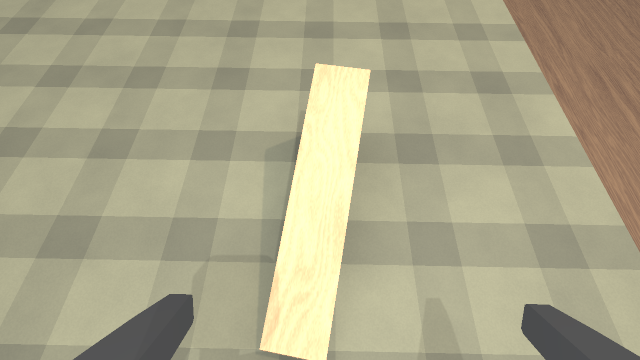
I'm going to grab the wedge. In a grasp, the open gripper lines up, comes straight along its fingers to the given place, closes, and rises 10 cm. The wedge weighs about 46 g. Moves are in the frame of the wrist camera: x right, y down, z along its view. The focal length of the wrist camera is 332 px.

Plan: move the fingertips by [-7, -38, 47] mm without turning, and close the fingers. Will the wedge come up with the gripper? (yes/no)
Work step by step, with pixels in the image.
Open fingertips: [218, 174] and [436, 179]
Their height above the table: 32 mm
Way in: clear.
Between the pads: nothing. They close 2 mm short of it.
Answer: no
